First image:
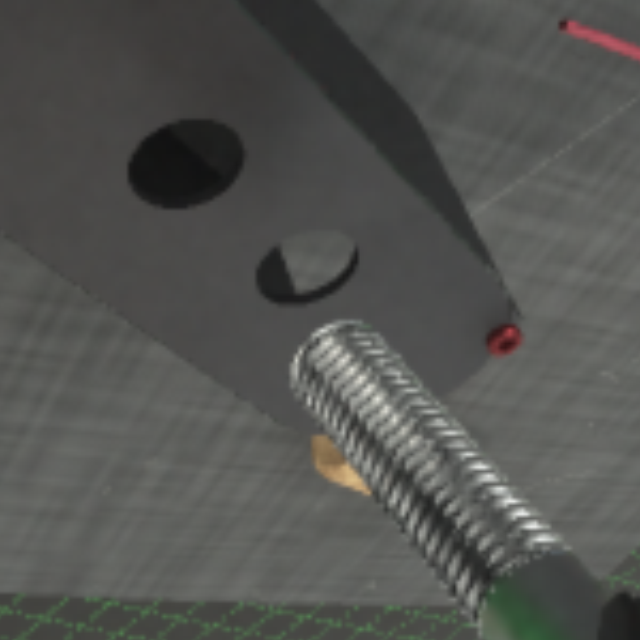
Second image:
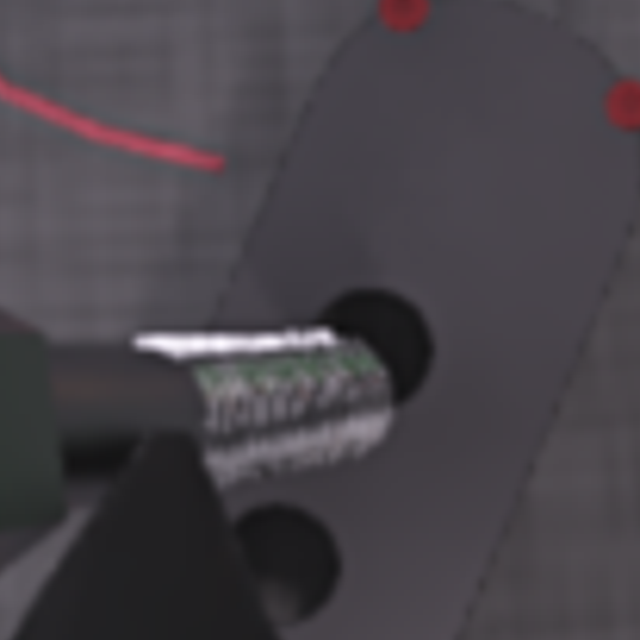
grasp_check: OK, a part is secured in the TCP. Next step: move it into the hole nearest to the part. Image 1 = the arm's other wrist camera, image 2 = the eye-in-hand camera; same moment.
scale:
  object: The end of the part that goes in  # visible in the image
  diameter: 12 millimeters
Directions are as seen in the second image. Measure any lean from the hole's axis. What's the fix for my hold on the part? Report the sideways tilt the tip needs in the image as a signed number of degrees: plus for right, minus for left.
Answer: -17°

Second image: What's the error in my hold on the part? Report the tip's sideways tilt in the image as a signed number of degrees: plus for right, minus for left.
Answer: 17°

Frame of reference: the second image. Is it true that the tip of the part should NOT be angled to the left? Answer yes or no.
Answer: no

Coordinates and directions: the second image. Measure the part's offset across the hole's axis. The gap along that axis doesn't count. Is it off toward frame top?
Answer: No

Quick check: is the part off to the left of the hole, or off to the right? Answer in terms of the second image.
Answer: It's off to the left.
